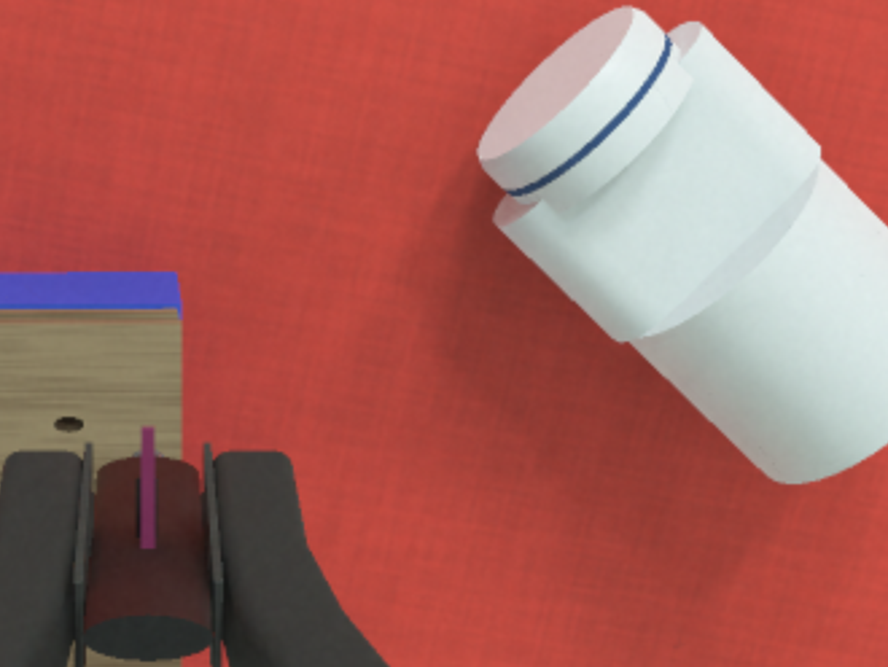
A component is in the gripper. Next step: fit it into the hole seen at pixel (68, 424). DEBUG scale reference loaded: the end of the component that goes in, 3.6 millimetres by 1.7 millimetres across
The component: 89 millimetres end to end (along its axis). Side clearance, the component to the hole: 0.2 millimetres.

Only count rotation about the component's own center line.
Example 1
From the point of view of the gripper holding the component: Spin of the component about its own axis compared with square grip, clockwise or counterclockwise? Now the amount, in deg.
0.0°

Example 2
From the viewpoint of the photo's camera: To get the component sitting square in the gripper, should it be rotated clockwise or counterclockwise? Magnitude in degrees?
0.0°

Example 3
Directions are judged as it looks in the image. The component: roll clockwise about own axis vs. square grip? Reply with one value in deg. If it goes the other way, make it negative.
0.0
